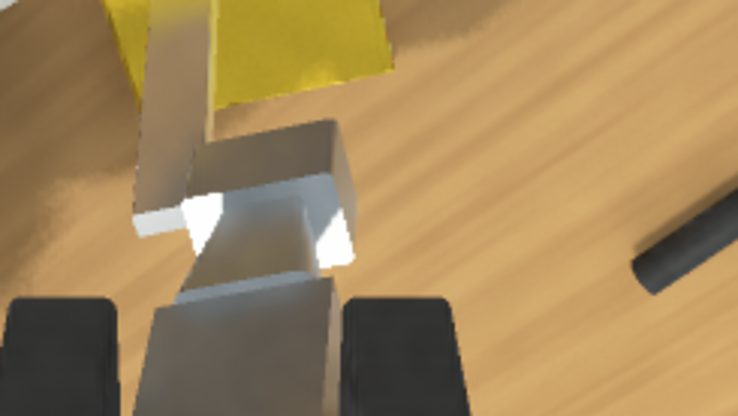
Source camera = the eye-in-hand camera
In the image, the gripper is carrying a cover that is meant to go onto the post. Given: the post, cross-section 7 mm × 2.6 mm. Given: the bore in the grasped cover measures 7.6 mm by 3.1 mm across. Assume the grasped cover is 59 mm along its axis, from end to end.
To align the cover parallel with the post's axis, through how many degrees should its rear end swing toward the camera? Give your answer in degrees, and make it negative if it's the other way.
-7
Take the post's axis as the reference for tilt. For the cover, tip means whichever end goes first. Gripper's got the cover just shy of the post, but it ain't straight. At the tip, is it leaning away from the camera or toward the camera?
Away
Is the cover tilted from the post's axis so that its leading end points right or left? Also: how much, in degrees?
Right, 4°
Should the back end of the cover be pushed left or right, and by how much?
Right, 4°
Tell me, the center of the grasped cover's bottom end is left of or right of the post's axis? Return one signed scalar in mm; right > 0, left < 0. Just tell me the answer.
9.7
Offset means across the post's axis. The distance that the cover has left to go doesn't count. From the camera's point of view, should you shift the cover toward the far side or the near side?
The far side
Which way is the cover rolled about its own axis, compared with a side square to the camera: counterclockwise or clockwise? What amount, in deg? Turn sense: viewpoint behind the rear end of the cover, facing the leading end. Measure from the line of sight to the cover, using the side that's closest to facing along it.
Counterclockwise, 21°
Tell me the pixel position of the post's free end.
(170,219)
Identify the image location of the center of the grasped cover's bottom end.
(276,173)
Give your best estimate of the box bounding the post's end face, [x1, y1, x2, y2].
[131, 201, 209, 237]
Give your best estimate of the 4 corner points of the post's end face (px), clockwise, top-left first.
(131,215), (202,201), (209,222), (139,237)
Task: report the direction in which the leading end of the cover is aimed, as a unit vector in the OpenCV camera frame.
[0.09, -0.61, 0.78]
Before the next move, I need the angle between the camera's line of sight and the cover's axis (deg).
29°
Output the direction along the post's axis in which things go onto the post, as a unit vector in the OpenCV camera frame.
[0.02, -0.71, 0.70]
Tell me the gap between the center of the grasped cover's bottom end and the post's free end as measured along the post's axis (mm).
2.3 mm
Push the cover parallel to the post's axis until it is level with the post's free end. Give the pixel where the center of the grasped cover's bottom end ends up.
(276,158)
